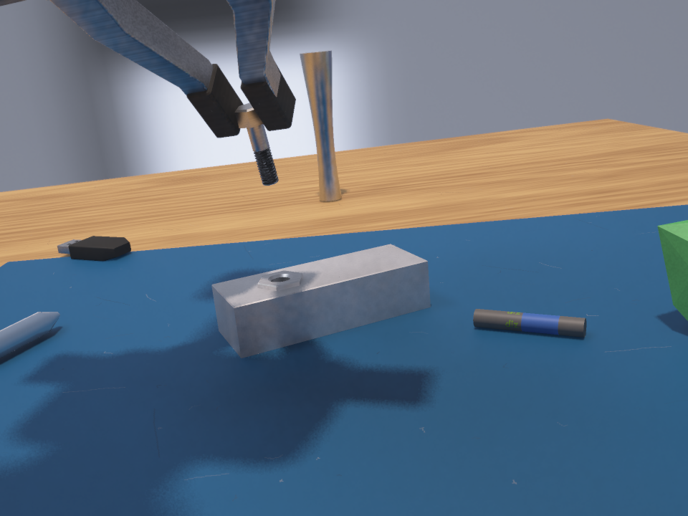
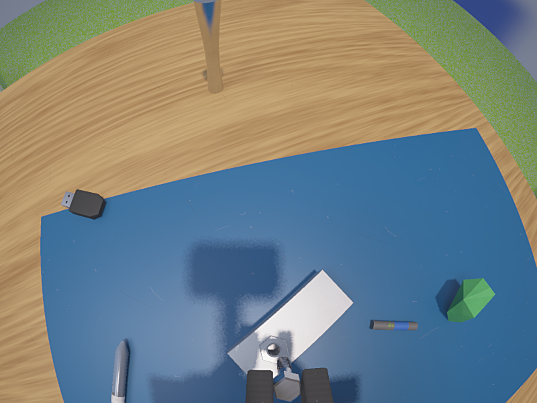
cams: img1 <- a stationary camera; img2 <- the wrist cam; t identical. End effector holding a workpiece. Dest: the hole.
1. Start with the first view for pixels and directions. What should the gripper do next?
Swing the workpiece's back end 8° to the right and 8° away from the viewer, pivoting on its leading end. Move the workpiece 0.9 mm to the left. Then slide it straight in.
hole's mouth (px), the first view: [280, 277]
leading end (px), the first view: [270, 182]
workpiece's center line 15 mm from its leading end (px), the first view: [259, 141]
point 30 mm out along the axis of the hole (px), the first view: [269, 195]
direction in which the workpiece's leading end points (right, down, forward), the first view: [0.21, 0.87, 0.44]
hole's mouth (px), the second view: [274, 350]
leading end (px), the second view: [283, 362]
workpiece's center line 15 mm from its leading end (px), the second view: [285, 376]
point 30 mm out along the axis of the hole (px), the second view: [280, 360]
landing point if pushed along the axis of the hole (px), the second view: [275, 349]
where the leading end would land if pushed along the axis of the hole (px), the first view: [282, 277]
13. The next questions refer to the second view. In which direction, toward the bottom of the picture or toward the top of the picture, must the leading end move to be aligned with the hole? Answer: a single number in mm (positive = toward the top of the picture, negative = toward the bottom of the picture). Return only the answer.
-0.2
